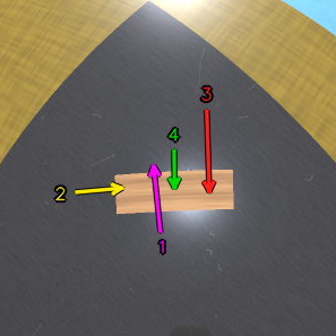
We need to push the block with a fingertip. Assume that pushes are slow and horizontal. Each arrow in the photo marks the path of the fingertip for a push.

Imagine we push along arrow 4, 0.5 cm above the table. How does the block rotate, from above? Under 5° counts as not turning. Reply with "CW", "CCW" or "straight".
straight
